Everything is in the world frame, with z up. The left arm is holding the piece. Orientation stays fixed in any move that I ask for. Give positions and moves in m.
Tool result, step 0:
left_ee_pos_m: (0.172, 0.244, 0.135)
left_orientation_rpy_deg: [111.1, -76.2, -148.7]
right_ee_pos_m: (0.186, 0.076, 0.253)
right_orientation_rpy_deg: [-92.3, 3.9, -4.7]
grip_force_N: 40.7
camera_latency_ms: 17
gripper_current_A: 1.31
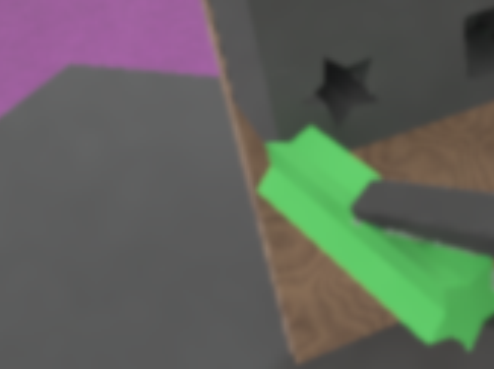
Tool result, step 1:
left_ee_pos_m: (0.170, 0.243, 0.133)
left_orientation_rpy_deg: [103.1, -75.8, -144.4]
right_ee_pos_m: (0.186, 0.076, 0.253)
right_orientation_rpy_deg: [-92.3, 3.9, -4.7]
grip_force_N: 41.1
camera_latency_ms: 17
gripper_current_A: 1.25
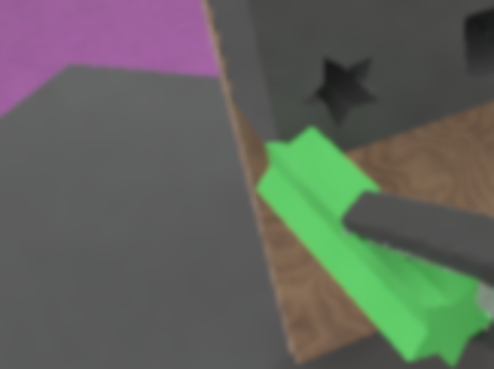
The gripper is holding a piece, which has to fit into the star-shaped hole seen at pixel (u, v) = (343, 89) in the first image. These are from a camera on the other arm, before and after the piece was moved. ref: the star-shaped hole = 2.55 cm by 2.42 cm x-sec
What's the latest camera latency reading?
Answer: 17 ms

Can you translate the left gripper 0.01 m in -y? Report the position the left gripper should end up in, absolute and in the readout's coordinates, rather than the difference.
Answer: (0.170, 0.233, 0.133)

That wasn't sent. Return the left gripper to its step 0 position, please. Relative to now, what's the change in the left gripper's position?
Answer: (0.002, 0.001, 0.002)
